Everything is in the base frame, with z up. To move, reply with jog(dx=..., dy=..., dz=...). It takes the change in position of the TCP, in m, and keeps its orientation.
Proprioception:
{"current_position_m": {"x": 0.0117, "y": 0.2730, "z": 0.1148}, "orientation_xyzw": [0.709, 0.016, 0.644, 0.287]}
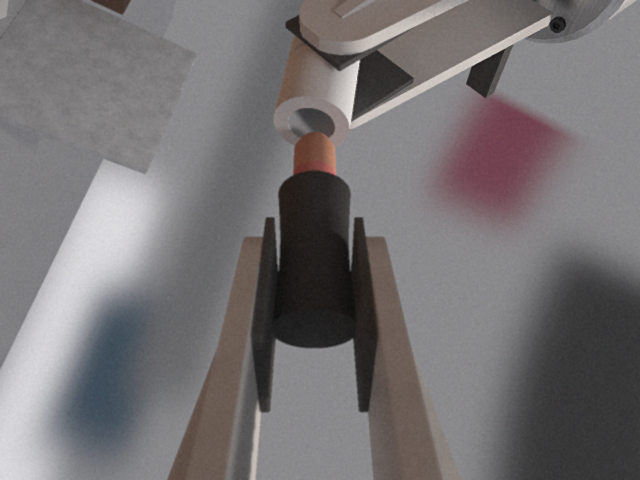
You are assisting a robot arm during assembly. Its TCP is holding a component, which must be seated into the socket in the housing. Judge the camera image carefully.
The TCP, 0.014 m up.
jog(dx=0.0000, dy=0.0000, dz=0.0140)
